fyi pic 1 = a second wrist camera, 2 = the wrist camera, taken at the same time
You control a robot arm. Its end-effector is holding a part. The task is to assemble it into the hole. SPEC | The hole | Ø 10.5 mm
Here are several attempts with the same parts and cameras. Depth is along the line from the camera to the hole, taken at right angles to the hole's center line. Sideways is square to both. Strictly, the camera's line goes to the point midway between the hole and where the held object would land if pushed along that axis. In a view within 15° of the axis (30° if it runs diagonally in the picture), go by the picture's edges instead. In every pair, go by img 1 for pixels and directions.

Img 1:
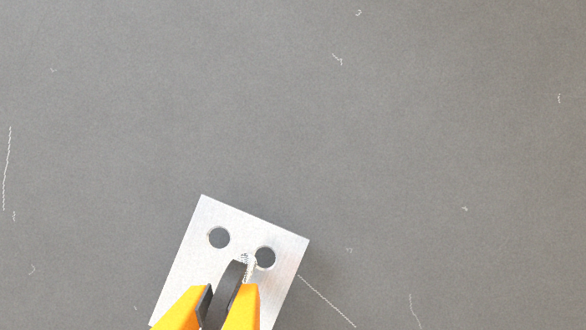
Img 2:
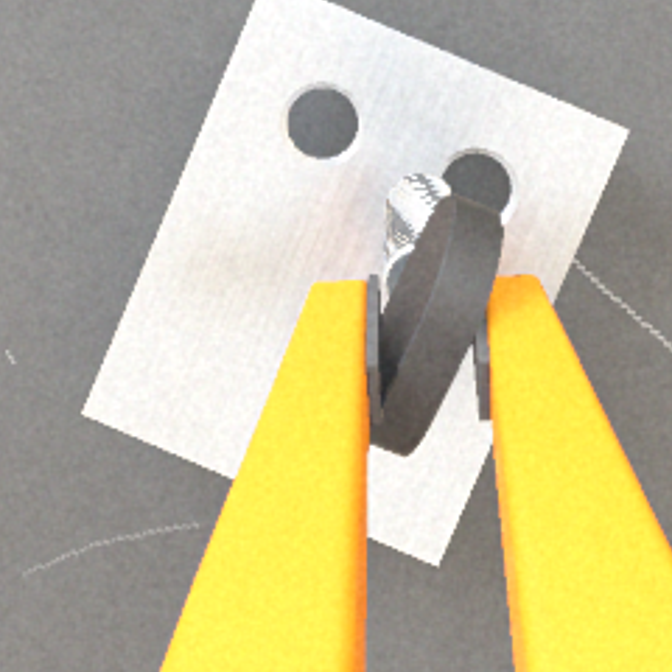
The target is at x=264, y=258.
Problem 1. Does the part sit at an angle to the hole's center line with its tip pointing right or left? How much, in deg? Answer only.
Left, 0.1 degrees
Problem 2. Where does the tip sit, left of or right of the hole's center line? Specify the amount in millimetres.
Left, 8.0 mm
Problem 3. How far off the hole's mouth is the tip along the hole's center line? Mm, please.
1.6 mm

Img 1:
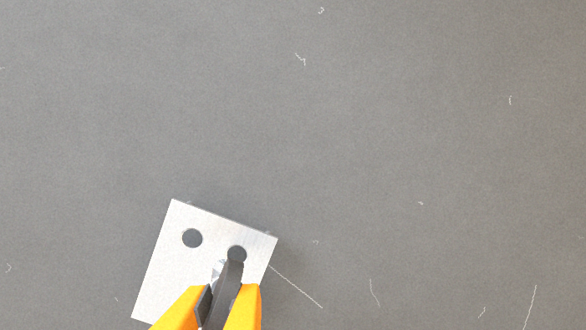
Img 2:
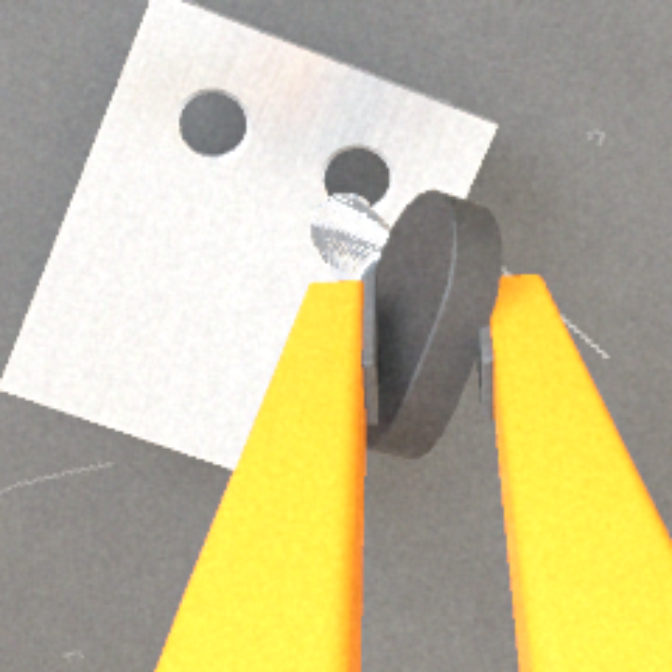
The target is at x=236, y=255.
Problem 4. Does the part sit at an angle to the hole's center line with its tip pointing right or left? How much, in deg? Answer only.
Left, 9.7 degrees
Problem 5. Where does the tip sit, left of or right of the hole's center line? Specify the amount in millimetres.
Left, 2.3 mm
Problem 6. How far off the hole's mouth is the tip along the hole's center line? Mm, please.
16.6 mm

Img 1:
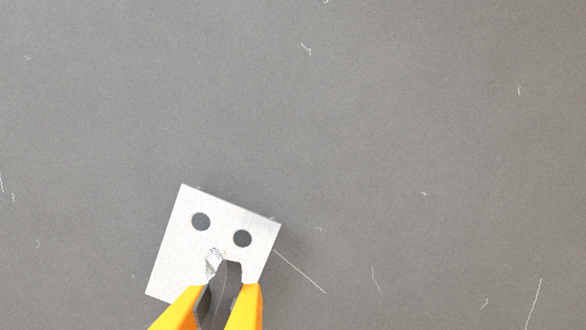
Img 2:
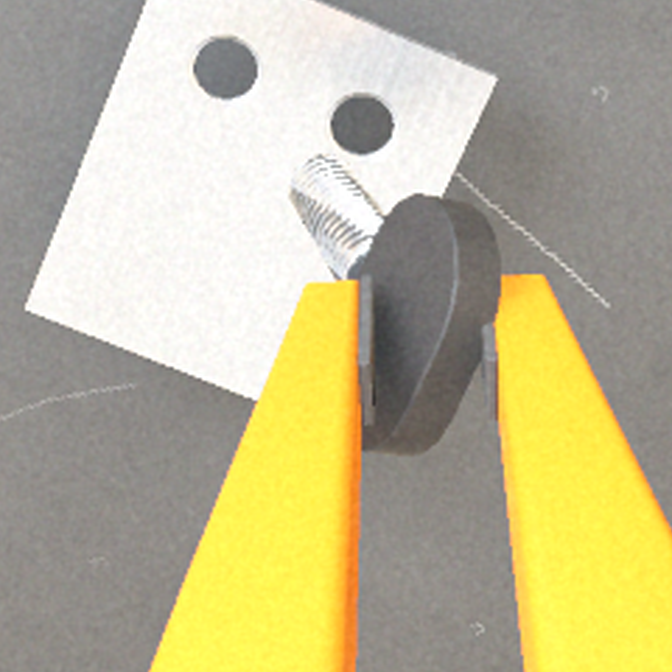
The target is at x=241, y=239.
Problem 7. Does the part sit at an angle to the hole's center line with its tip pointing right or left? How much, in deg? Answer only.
Left, 21.4 degrees
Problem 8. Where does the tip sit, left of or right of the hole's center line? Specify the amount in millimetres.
Left, 4.9 mm
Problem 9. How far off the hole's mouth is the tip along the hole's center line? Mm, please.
27.5 mm

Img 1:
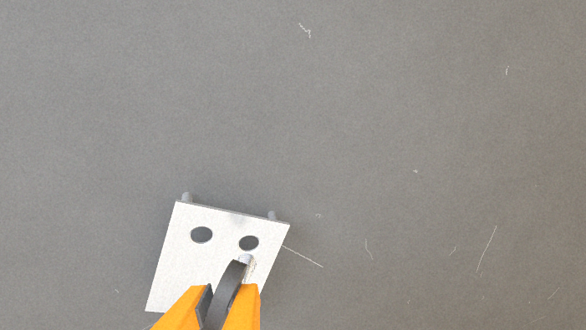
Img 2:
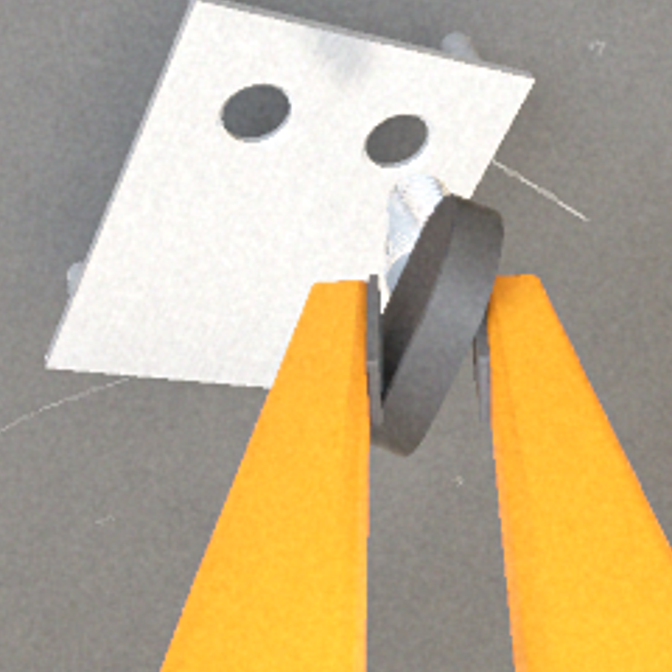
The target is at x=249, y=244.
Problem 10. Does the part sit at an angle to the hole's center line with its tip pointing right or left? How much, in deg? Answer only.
Right, 16.8 degrees
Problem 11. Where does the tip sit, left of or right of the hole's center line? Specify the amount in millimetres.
Left, 2.2 mm
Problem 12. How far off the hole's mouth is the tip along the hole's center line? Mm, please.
16.9 mm

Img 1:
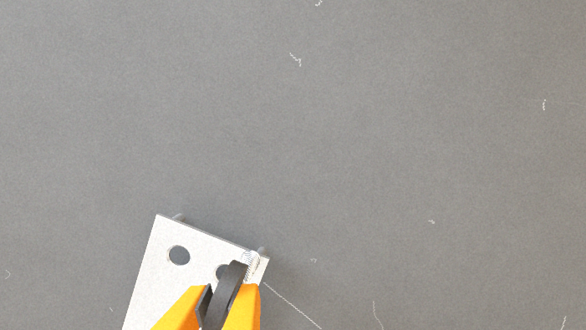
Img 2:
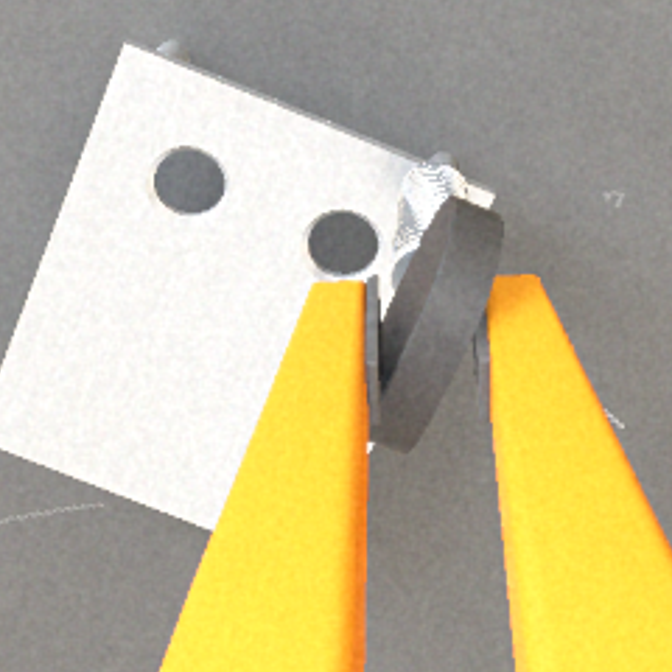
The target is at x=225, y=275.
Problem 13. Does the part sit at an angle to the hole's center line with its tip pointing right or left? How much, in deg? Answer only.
Right, 0.5 degrees
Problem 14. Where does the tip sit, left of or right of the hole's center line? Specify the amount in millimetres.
Right, 5.6 mm
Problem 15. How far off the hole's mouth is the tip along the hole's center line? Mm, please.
0.3 mm
